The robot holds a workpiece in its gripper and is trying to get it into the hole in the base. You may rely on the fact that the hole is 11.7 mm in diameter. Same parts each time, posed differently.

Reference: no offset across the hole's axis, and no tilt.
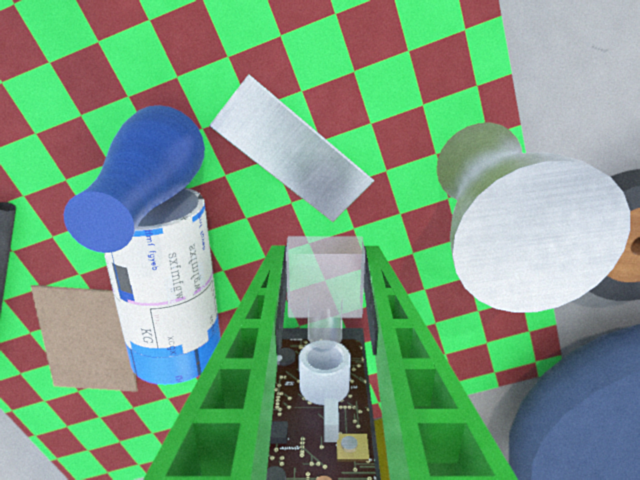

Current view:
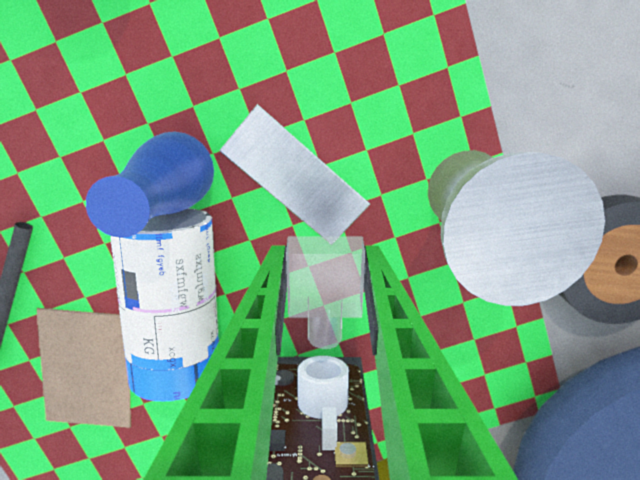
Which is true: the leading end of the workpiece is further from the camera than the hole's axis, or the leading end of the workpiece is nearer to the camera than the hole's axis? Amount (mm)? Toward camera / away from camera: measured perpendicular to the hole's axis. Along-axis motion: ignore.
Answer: 1.8 mm nearer
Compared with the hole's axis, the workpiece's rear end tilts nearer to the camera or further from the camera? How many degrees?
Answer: 11.2° nearer
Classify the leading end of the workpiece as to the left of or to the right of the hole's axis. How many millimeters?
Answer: 0.4 mm right
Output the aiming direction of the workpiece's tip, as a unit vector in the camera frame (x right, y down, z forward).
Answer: [0.00, 0.87, 0.48]
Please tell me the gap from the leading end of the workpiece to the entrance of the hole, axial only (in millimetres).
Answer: 12.2

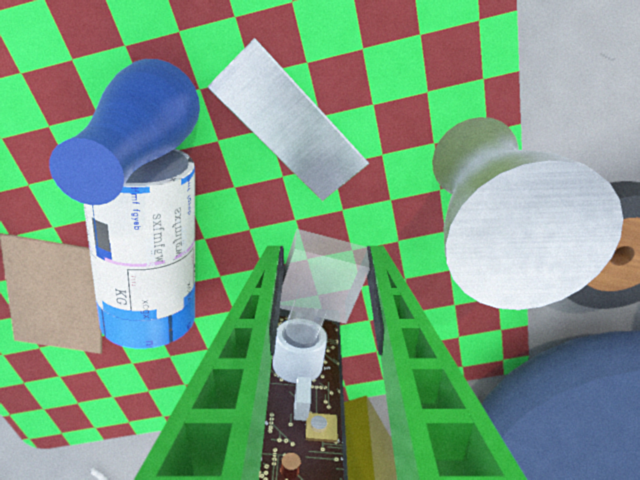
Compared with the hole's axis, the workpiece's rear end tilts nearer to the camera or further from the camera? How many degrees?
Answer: 2.1° nearer
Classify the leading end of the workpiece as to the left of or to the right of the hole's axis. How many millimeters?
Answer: 0.3 mm left
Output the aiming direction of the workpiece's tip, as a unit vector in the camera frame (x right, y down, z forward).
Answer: [-0.29, 0.80, 0.53]
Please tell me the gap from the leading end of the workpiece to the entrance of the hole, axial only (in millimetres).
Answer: 1.0

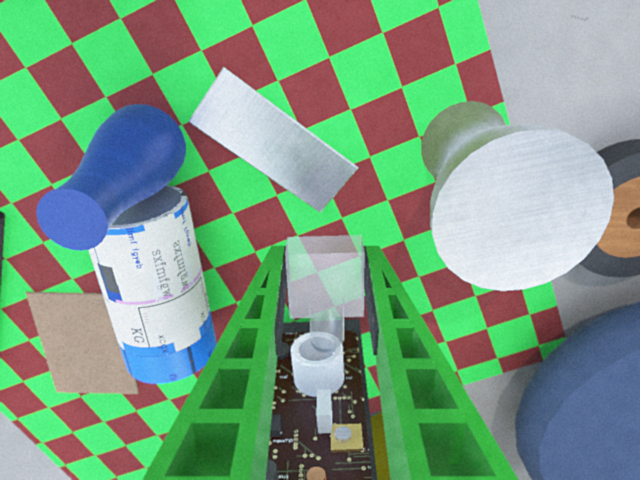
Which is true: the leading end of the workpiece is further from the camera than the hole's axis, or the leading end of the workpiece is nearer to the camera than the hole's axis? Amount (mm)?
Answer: 0.3 mm nearer
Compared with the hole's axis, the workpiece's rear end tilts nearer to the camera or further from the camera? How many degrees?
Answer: 0.3° further
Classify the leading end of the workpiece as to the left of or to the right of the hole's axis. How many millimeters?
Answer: 3.7 mm right
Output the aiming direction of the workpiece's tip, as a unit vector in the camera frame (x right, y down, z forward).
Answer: [0.03, 0.88, 0.48]
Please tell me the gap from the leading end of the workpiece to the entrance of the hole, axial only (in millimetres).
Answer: 3.5

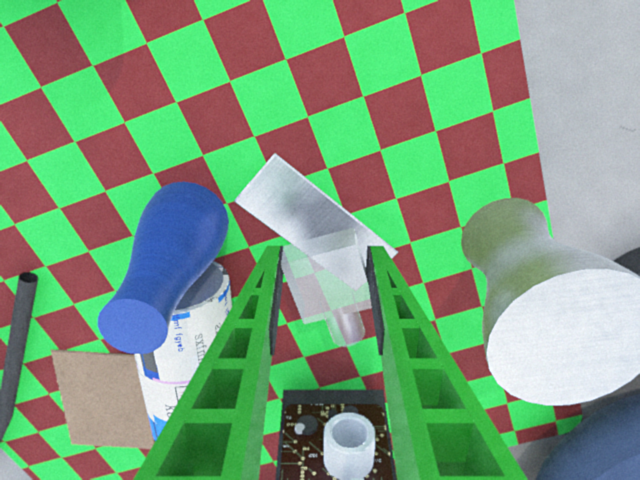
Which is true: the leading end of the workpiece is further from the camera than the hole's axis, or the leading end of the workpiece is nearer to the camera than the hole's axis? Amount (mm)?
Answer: 12.4 mm further
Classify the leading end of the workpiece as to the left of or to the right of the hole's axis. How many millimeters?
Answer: 1.4 mm left
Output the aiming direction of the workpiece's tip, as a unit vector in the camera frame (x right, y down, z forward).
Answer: [0.29, 0.84, 0.46]
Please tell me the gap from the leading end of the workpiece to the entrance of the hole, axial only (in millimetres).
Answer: 29.7
